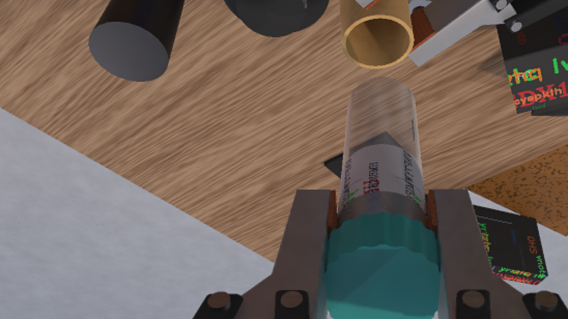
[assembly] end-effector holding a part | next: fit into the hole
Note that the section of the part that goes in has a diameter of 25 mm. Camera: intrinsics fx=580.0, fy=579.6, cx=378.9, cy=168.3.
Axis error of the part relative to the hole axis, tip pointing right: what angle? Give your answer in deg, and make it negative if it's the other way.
3
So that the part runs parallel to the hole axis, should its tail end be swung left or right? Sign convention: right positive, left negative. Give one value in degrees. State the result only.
3
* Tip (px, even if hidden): (381, 106)
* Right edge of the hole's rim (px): (409, 39)
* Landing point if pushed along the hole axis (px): (375, 47)
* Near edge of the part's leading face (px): (379, 78)
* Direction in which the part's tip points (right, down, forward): [0.00, -0.58, 0.82]
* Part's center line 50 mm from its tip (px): (382, 186)
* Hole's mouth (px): (377, 43)
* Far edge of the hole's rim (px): (380, 65)
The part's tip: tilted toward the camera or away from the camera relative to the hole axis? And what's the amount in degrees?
Away, 21°
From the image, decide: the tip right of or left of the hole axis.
Left
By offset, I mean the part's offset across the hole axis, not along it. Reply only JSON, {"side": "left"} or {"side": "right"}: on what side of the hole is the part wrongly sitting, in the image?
{"side": "left"}
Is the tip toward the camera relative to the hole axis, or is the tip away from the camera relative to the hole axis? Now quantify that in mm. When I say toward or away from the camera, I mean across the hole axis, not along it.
Away, 2.1 mm
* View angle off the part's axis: 29°
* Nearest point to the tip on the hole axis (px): (384, 102)
